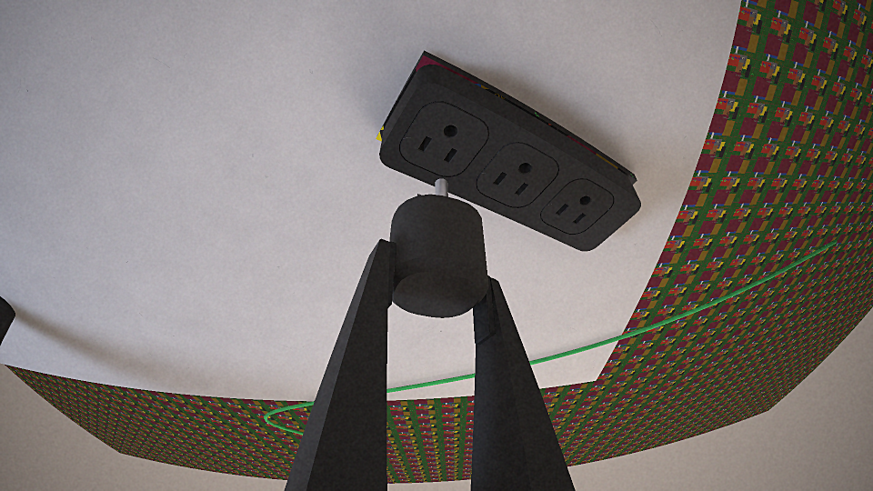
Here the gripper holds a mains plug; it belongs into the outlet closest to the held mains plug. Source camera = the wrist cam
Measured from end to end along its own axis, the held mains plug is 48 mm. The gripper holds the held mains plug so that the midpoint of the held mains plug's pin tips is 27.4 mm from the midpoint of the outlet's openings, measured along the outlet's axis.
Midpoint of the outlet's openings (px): (443, 141)
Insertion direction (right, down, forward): [0.00, -0.75, 0.66]
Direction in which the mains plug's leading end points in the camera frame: [0.00, -0.75, 0.66]
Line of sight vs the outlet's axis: 34 degrees
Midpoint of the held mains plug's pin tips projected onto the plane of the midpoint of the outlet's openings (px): (436, 152)

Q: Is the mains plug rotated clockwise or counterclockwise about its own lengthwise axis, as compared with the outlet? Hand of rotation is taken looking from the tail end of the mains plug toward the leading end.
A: Counterclockwise

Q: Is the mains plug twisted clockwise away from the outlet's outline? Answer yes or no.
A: No

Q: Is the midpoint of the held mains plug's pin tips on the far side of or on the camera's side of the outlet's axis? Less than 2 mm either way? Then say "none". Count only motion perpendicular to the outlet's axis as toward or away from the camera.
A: Far side

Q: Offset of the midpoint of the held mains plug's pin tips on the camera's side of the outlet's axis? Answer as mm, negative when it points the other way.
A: -5.7
